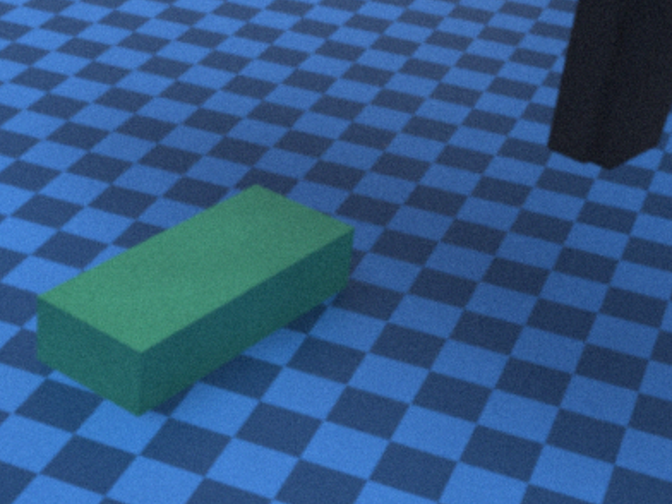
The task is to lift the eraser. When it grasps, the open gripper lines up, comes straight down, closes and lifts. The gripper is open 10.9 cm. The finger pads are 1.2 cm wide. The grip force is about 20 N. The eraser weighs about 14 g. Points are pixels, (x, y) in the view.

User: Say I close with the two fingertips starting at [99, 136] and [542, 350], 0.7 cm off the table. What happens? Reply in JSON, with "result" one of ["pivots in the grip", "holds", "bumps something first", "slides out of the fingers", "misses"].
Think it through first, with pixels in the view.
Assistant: Way in: clear.
The fingers overlap it by 0.6 cm from their tips.
Width at the pads: 2.3 cm
Once gripped, the pads press on it head-on.
Weight: about 14 g
Center of mass: [202, 290], 2.7 cm horizontally from the middle of where it's gripped
The pads can hold that.
Answer: {"result": "holds"}
